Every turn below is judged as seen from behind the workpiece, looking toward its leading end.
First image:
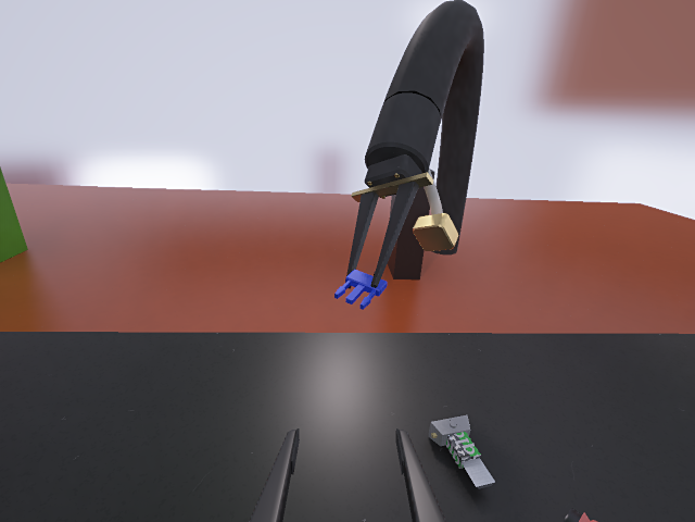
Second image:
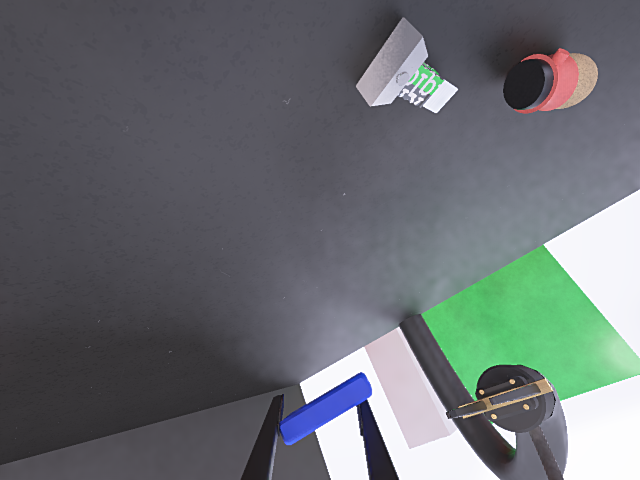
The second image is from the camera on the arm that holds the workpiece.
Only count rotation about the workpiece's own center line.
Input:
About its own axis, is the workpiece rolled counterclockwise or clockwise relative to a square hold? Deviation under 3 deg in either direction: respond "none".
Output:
Counterclockwise
